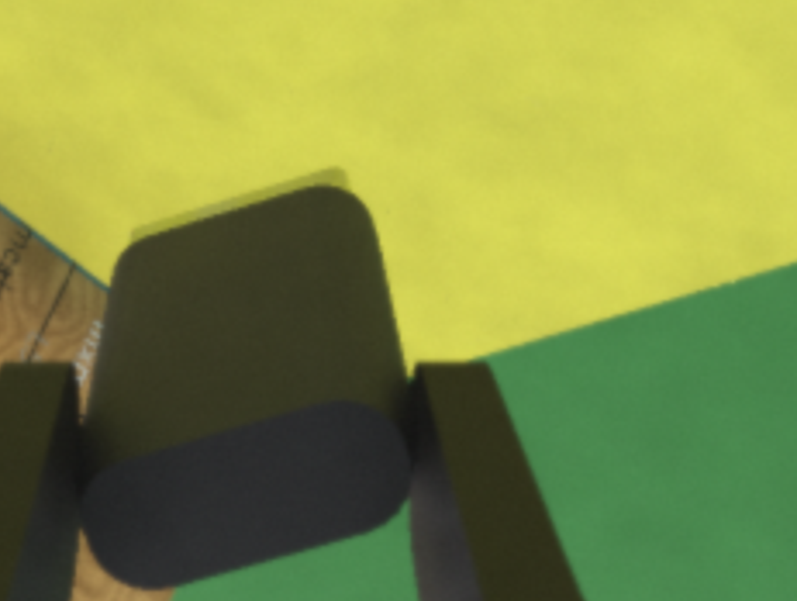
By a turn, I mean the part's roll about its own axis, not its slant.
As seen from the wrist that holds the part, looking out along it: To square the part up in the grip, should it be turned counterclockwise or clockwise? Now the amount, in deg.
clockwise, 18°
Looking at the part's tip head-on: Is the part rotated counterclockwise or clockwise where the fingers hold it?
clockwise
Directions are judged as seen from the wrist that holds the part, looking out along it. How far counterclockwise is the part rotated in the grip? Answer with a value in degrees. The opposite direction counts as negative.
18
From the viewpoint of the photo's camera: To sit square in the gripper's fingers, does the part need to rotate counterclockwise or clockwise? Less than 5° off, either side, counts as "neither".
clockwise
